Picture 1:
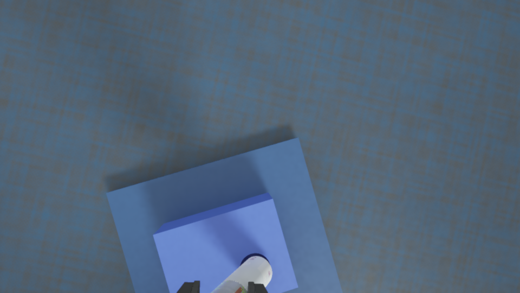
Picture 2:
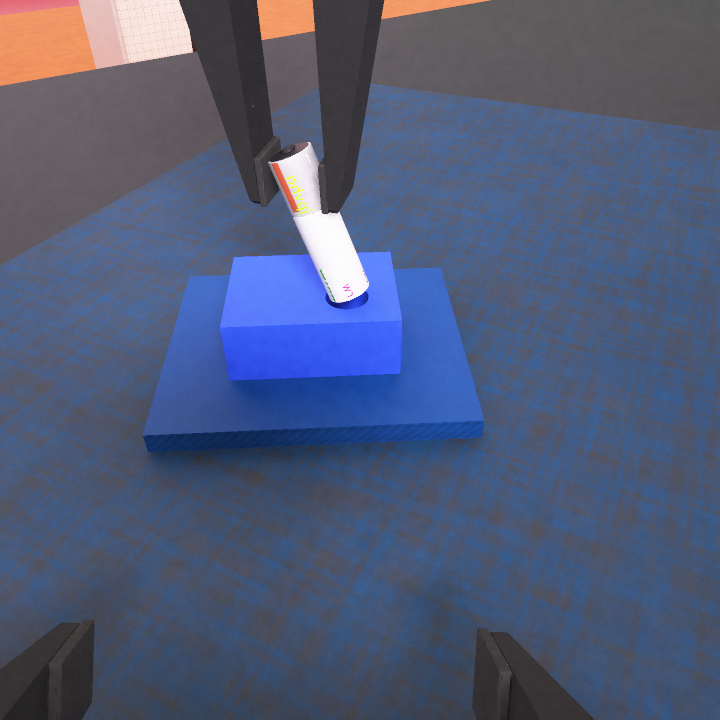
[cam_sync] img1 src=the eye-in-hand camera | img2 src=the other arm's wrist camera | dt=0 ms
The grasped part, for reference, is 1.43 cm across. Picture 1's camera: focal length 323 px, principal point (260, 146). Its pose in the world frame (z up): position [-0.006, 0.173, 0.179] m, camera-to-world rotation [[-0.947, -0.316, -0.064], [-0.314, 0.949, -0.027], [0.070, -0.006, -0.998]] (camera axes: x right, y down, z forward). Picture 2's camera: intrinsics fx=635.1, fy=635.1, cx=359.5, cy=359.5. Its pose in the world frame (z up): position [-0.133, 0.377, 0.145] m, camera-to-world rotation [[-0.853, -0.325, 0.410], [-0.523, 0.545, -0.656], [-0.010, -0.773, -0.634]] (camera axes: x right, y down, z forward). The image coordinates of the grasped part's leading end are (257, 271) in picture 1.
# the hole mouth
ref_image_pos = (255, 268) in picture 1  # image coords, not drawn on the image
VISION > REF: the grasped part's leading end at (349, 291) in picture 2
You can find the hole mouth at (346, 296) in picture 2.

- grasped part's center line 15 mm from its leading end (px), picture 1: (247, 282)
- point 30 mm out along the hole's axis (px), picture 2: (344, 216)
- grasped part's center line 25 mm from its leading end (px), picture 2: (321, 225)
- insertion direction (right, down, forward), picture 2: [0.01, 0.77, 0.63]
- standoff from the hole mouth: 2.5 mm
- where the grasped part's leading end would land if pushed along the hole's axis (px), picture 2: (349, 297)
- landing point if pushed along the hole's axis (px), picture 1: (257, 269)

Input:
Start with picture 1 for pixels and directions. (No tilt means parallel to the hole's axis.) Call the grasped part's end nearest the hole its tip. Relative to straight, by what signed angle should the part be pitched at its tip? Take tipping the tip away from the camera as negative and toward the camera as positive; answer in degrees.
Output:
+5°

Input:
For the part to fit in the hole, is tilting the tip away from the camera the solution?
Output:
No

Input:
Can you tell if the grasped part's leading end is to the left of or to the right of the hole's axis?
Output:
right

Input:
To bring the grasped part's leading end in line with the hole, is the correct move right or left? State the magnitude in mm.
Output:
left, 1.1 mm

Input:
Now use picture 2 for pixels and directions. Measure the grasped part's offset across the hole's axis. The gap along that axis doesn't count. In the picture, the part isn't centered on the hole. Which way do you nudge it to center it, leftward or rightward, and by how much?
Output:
Leftward, 1.0 mm
